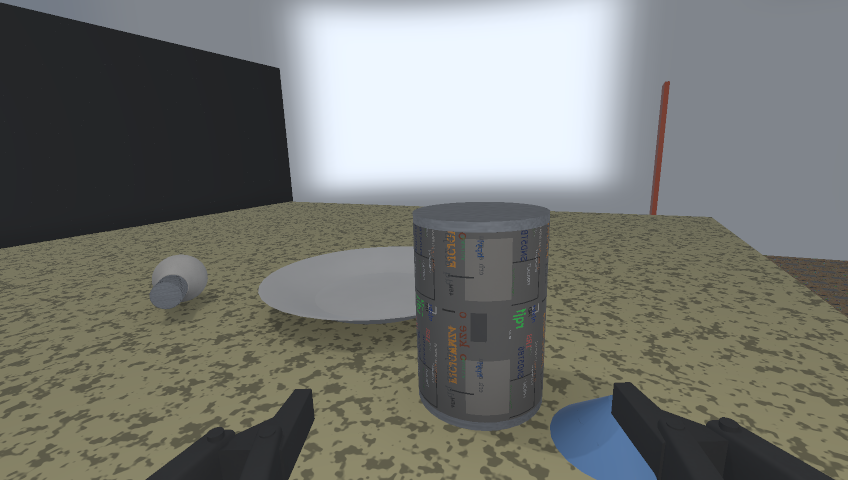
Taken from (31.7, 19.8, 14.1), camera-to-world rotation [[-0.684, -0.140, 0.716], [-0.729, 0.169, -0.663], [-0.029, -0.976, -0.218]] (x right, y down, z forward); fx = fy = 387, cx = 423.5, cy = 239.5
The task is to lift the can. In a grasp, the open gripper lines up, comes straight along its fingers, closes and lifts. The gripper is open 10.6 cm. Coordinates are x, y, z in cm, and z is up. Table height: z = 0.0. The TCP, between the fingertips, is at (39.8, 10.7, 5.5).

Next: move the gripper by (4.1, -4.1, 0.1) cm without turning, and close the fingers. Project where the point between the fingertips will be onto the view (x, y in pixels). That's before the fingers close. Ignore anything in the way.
(455, 327)

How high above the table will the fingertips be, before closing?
5.6 cm

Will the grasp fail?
Yes
